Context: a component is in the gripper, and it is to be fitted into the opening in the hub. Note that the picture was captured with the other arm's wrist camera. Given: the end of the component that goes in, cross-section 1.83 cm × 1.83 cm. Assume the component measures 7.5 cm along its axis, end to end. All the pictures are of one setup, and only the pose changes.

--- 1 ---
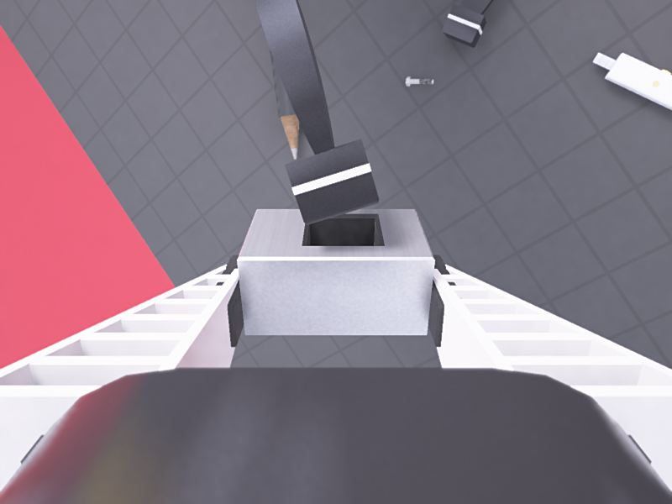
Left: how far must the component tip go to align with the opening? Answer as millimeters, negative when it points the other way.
0

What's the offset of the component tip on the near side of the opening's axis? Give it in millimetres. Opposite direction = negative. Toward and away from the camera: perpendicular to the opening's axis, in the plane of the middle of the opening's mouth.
7

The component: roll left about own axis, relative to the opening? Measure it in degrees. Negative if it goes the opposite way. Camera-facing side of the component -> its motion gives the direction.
0.0

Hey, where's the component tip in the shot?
(343, 208)

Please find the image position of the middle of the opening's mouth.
(342, 228)

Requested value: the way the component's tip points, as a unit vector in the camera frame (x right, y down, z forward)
[0.30, 0.93, 0.23]

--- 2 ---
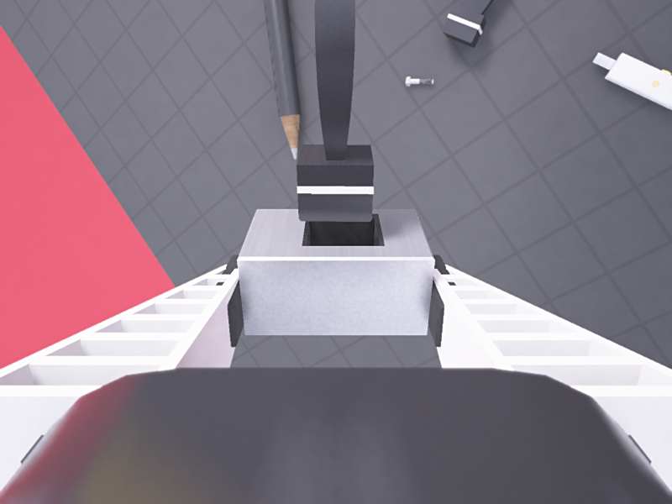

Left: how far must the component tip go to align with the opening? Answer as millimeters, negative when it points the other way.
-2

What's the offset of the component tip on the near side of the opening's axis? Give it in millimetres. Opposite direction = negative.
0

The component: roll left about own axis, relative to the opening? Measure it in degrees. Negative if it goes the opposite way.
1.2

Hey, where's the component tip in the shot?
(336, 208)

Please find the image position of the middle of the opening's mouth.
(342, 228)

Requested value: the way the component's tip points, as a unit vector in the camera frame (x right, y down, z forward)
[0.00, 0.89, 0.46]

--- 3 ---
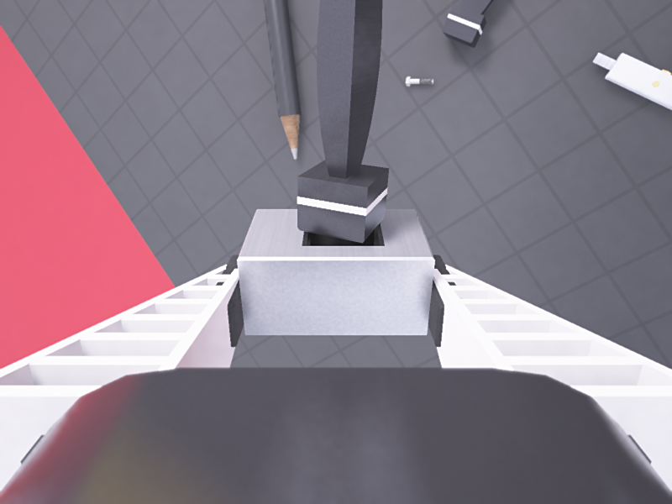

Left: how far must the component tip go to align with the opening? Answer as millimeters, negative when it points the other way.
0

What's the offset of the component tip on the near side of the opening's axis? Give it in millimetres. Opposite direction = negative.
0

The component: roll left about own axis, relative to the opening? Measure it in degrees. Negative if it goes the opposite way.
21.7

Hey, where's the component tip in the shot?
(342, 224)

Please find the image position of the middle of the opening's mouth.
(342, 228)

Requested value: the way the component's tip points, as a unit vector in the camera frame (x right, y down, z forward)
[-0.04, 0.90, 0.44]

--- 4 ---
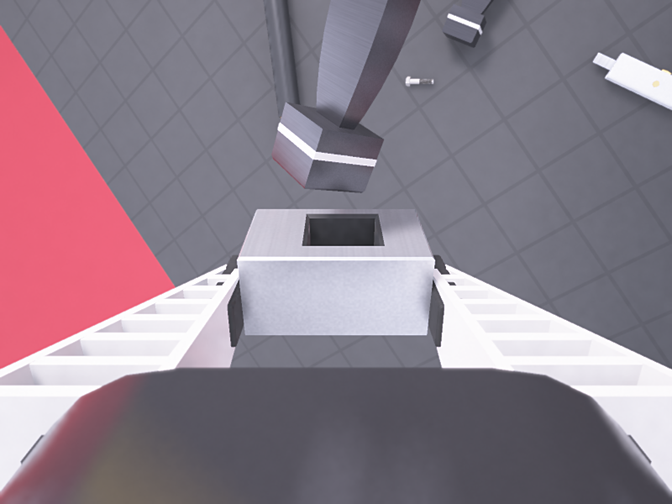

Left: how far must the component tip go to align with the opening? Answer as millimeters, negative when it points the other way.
-7

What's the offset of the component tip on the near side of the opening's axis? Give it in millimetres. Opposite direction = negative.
0

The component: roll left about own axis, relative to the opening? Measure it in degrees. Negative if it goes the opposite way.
-32.8

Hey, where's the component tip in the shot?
(316, 175)

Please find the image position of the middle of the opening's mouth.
(342, 228)

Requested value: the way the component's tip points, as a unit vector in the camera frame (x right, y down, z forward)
[-0.31, 0.84, 0.44]

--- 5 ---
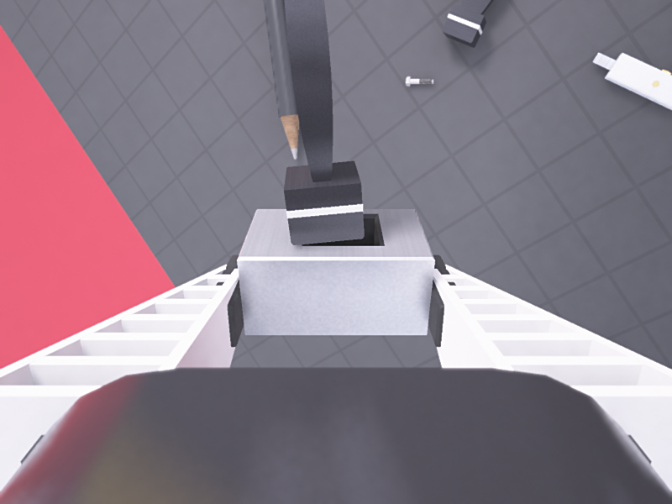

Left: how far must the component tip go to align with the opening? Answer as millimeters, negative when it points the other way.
-4

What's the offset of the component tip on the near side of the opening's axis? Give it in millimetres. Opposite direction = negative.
3

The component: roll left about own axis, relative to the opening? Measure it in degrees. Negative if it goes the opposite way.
-3.0

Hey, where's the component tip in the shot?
(326, 227)

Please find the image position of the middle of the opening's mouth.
(342, 228)

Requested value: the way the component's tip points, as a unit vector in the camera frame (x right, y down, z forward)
[0.08, 0.88, 0.46]

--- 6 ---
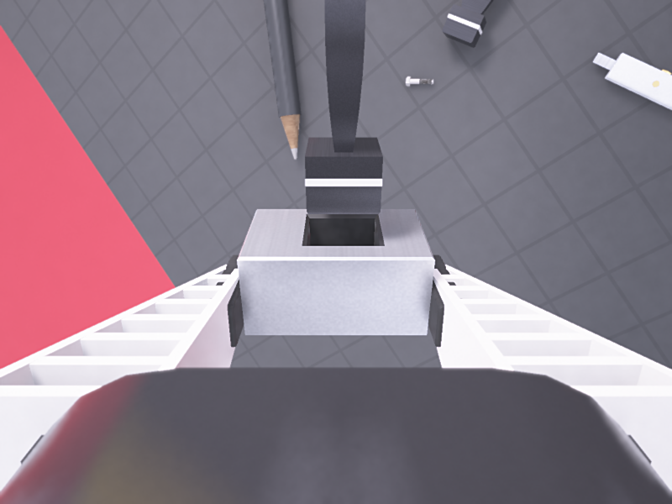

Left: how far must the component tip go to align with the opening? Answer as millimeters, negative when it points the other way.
0

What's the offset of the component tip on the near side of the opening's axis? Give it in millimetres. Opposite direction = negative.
0

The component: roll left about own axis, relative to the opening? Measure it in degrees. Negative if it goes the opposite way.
0.0

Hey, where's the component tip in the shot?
(343, 201)

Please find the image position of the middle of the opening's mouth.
(342, 228)

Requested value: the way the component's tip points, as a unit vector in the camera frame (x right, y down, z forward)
[0.00, 0.89, 0.46]

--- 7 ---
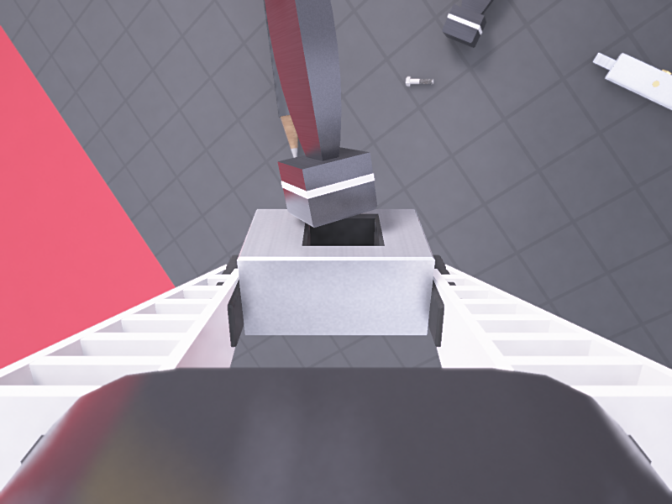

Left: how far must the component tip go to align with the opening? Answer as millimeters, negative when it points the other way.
-3

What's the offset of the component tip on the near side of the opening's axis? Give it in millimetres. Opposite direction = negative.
0

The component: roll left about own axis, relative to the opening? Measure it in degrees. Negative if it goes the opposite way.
-25.9

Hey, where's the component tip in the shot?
(331, 211)

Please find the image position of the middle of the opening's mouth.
(342, 228)

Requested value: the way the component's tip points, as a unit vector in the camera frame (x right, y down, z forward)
[0.16, 0.92, 0.36]

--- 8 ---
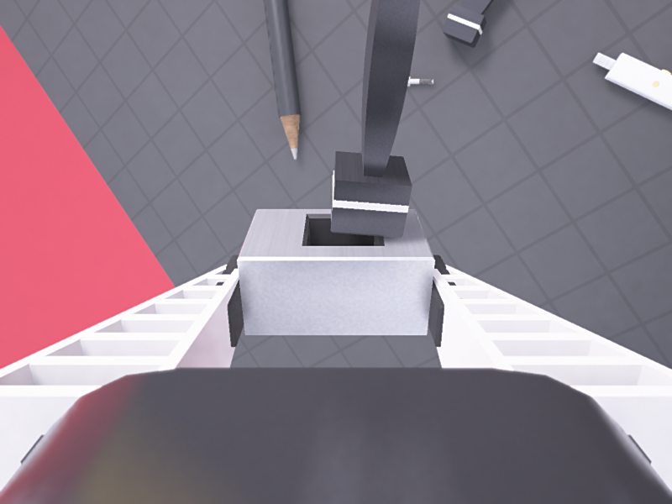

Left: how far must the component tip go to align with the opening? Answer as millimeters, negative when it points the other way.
6

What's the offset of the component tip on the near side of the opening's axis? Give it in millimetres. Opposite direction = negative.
0

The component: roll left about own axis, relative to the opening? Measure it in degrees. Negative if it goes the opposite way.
0.0

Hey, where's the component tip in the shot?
(364, 218)

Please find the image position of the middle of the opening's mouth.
(342, 228)

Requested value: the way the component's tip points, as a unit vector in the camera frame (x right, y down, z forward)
[-0.08, 0.83, 0.55]
